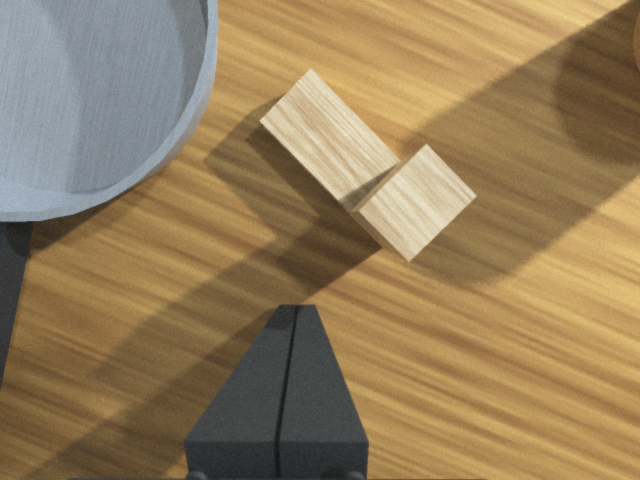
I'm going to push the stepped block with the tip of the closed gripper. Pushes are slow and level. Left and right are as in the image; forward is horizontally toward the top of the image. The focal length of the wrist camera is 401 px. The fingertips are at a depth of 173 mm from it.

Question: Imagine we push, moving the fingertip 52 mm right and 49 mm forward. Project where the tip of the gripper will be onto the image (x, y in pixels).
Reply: (420, 198)

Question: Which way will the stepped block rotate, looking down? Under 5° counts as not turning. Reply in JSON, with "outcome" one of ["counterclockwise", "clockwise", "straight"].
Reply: {"outcome": "counterclockwise"}

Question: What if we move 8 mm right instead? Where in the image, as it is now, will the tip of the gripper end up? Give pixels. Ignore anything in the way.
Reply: (315, 312)

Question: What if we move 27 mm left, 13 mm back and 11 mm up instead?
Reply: (229, 349)

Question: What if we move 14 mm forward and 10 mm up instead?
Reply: (296, 284)
